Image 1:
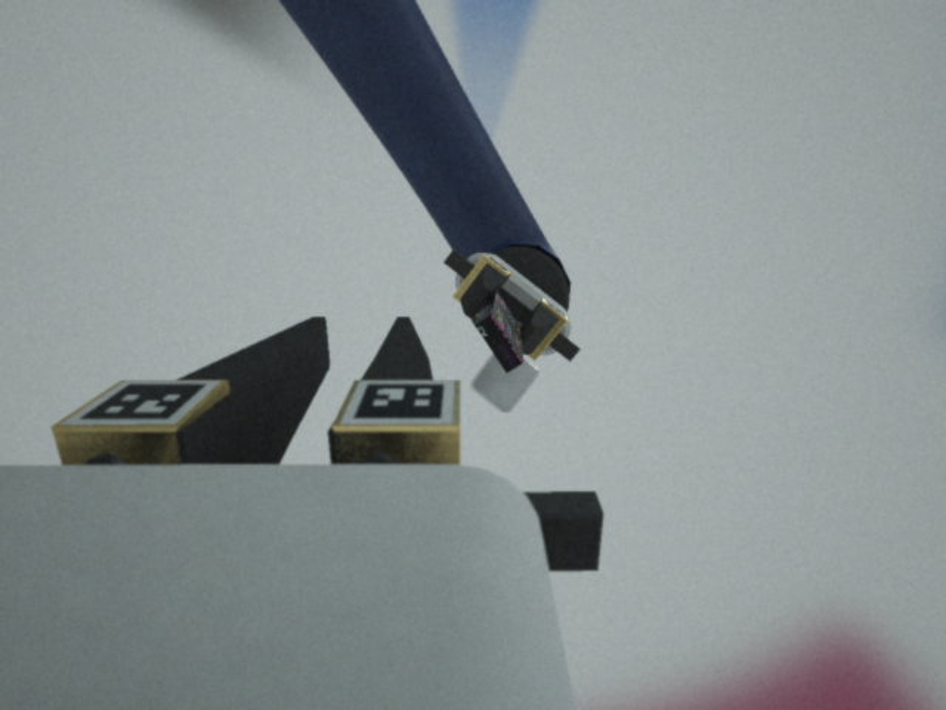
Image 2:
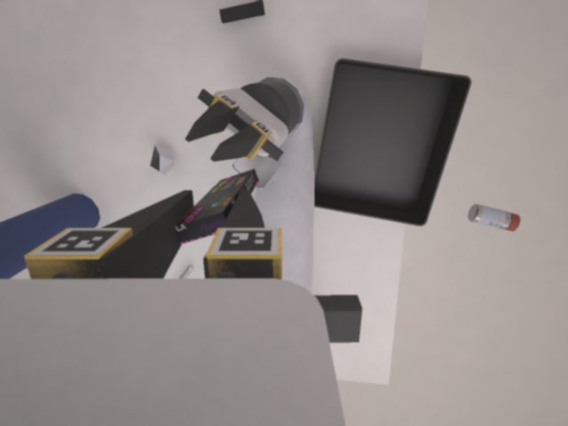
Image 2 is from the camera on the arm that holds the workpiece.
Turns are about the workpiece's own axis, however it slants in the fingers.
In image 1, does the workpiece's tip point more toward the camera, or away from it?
toward

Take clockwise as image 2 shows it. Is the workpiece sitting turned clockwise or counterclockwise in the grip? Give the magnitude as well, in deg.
20 degrees counterclockwise

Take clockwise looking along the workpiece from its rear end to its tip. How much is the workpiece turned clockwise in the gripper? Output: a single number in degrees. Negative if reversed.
-20

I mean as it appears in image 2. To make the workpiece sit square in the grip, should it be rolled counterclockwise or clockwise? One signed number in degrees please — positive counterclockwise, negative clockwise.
-20

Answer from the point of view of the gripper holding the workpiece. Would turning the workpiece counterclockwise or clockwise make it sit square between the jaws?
clockwise

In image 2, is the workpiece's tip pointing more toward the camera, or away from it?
away
